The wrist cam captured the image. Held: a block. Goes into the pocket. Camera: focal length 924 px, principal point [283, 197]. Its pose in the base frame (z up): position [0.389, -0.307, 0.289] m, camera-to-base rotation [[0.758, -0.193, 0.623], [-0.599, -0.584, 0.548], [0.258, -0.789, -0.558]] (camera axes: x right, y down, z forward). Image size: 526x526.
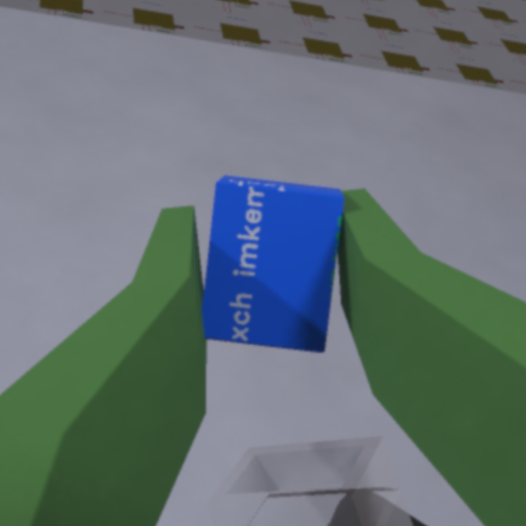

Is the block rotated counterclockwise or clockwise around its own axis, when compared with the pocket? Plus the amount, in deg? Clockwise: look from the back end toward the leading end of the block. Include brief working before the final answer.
Across its leading end, its midline runs from [202, 330] to [324, 345]
Matched to the pocket, that would run from [209, 325] to [319, 351]
So it's rolled about 23° counterclockwise
Answer: 23 degrees counterclockwise
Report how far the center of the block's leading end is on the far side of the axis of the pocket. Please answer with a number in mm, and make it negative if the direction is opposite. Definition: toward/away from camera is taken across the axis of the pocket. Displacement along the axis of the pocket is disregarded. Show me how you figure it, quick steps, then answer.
Leading end at [263, 338], pocket at [295, 469]
Gap along the axis ≈ 20.5 mm
Pushed straight in, it lands at [306, 464]
Its miss has a component of 1.5 px to the far side
Scale that way ≈ 3.21 px/mm
Offset = 1.5 / 3.21 = 0.5 mm
Answer: 0.5
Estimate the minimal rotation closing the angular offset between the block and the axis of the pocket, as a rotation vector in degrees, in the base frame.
[-12, -19, 13]
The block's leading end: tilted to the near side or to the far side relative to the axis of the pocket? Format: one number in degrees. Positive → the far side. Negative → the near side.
-3
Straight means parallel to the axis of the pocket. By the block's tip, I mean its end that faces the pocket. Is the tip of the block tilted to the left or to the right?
The tip is tilted to the left.
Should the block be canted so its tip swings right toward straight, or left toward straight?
Right
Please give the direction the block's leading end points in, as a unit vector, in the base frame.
[-0.21, -0.45, -0.87]
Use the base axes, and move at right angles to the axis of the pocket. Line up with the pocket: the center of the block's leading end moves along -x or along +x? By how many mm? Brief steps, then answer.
Move right ≈ -1.8 mm, along [0.83, -0.33, 0.46]
Move to the far side ≈ -0.5 mm, along [0.54, 0.71, -0.46]
x: -1.8 × 0.83 + -0.5 × 0.54 = -1.8 mm
Answer: 1.8 mm -x
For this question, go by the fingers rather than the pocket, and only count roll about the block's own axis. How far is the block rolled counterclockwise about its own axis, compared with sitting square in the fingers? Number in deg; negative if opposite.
-5
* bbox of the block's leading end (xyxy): [198, 323, 324, 354]
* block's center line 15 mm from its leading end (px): [275, 234]
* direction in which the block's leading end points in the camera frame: [-0.12, 0.99, 0.10]
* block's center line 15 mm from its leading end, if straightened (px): [229, 241]
